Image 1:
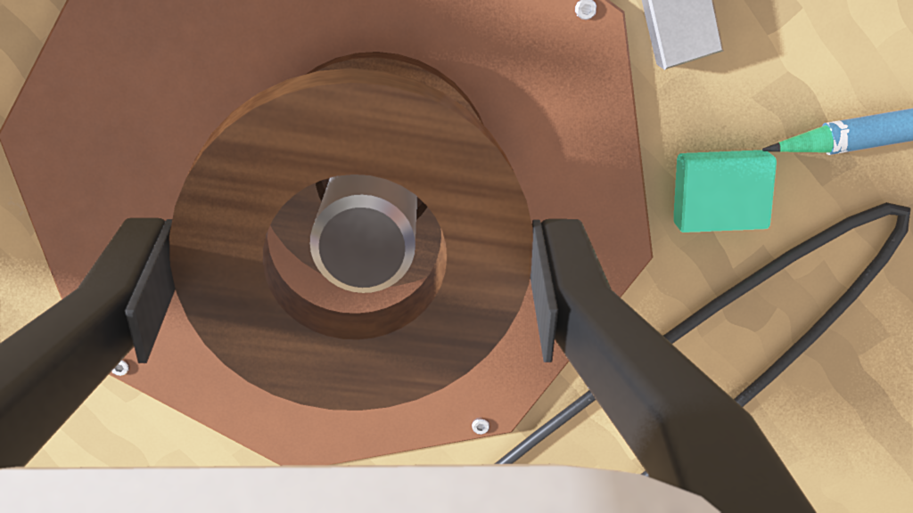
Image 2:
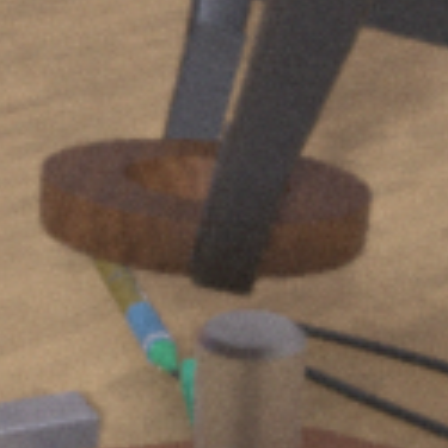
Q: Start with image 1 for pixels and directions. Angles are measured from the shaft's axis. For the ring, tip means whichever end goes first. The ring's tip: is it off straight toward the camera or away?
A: Toward, by 2.7°.
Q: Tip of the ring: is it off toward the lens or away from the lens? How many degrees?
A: Toward the lens, 2.7°
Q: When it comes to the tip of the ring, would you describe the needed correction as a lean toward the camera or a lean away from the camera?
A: Away
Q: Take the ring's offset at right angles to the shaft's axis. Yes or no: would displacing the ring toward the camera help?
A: No
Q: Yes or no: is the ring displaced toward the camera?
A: Yes
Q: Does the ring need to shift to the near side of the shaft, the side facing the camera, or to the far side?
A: far
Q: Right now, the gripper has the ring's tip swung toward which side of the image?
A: Left
